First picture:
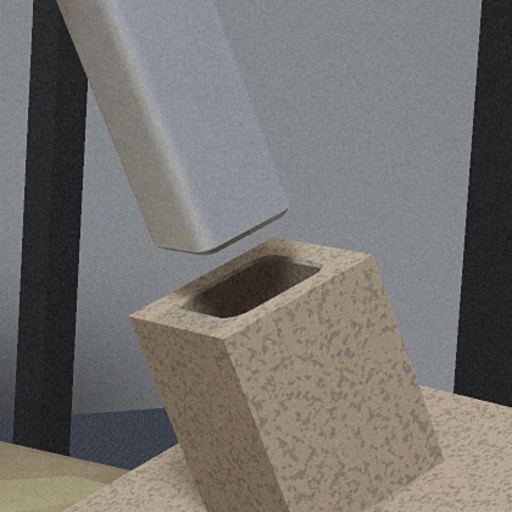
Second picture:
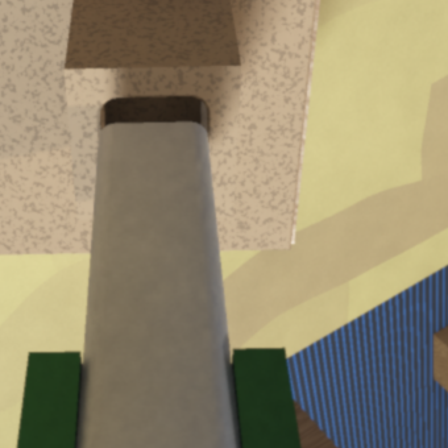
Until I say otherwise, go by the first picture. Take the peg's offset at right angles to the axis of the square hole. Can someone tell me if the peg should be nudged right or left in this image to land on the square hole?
It should be nudged right.

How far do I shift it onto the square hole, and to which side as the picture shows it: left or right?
0.8 mm to the right

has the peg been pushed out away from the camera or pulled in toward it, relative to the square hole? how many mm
pushed out away from the camera, 1.2 mm

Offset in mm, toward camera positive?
-1.2 mm

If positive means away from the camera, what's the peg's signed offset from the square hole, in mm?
+1.2 mm
